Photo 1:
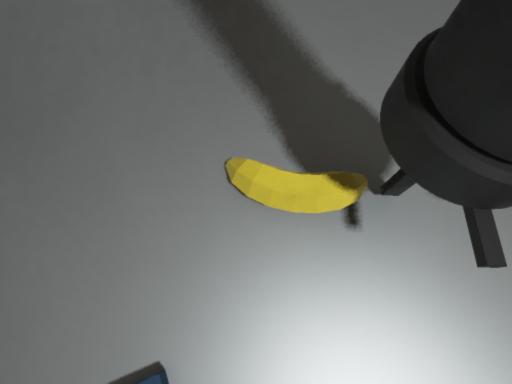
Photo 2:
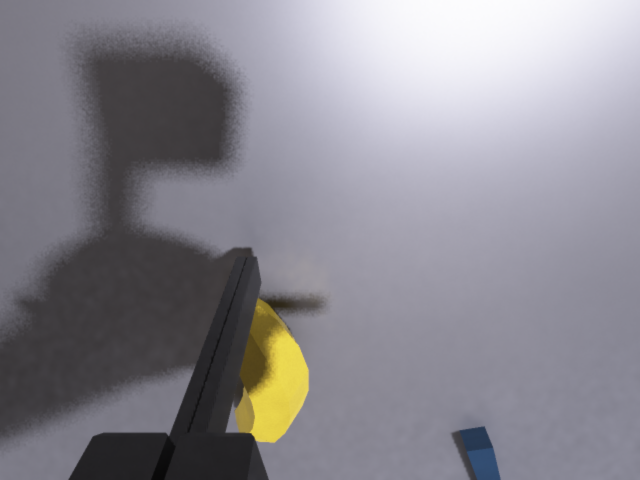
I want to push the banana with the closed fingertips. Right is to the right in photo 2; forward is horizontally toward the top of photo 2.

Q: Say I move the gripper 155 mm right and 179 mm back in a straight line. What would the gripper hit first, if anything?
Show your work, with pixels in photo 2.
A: Path of the gripper's tip: [249, 269] to [496, 455]
Height above the table: 8 mm to 8 mm
After 198 mm, a finger hits the bar at [478, 449].
Answer: The bar
